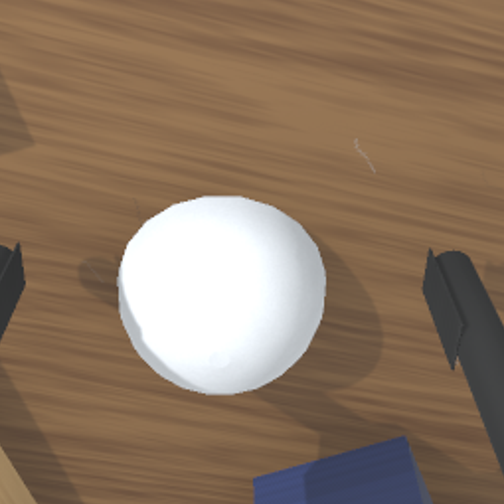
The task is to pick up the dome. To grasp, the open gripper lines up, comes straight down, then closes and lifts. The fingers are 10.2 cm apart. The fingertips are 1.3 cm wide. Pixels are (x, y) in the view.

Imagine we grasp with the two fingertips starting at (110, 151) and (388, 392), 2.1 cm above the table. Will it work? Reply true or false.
false
